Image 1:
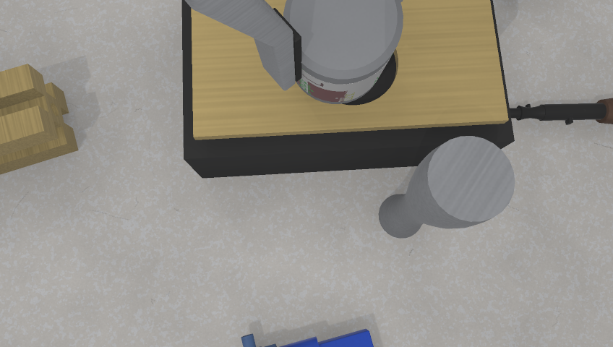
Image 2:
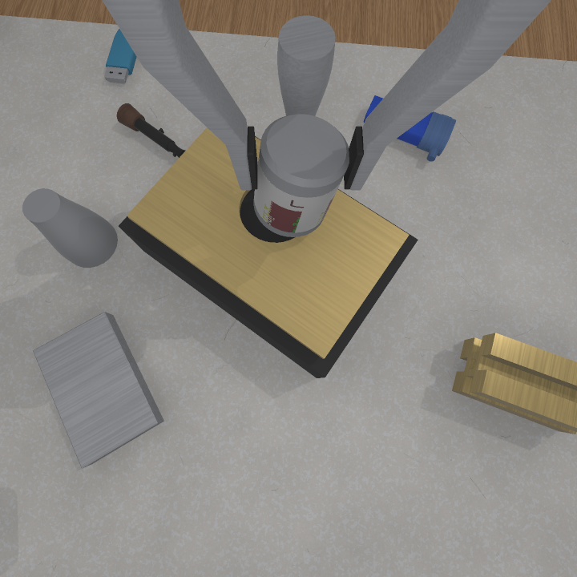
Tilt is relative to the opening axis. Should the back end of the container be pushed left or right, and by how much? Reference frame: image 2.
Left, 7°
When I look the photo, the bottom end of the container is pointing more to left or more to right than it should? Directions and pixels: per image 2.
left
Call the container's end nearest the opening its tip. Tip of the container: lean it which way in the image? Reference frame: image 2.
Right
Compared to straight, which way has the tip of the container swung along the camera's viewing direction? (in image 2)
Toward the camera
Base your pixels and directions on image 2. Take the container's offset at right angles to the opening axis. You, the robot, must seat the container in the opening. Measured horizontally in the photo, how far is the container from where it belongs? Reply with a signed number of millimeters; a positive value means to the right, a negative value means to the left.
+6.5 mm
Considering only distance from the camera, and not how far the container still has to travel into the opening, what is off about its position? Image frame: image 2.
It is too close to the camera
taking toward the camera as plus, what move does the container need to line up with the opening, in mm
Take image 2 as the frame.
-2.2 mm
